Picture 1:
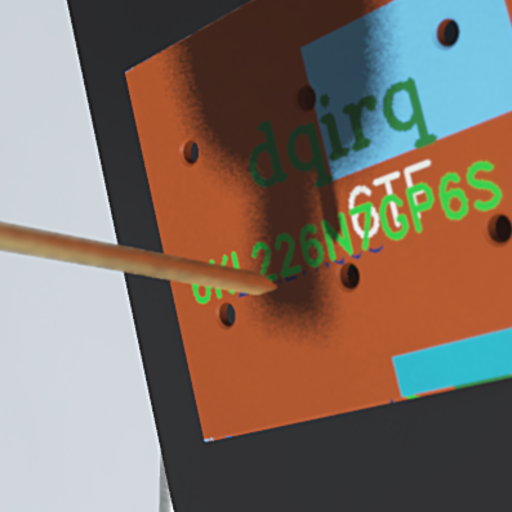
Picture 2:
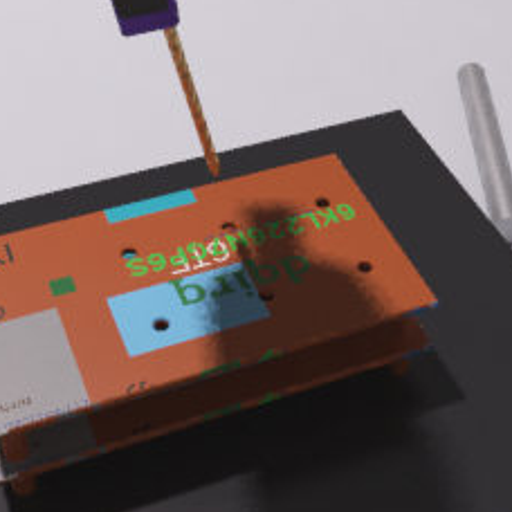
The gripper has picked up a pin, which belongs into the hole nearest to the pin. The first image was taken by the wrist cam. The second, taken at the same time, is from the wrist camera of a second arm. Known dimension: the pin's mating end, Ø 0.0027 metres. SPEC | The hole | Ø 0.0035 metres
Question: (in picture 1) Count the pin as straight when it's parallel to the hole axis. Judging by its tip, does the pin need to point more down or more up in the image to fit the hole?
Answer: up

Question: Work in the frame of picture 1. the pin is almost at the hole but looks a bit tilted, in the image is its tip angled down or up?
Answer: its tip is angled down.

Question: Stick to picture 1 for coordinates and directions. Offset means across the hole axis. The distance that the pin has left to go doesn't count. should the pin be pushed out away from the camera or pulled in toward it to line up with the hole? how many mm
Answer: pushed out away from the camera, 2 mm

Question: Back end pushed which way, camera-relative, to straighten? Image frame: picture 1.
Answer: Away from the camera.
